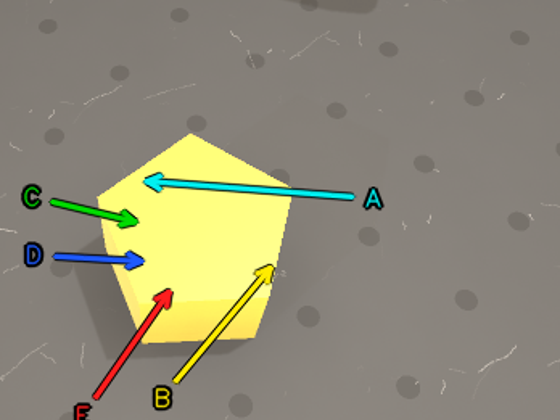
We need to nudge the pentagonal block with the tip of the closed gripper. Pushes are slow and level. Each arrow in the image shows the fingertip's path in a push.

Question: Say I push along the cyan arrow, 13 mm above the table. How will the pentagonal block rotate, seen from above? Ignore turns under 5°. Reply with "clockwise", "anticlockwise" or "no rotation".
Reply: anticlockwise
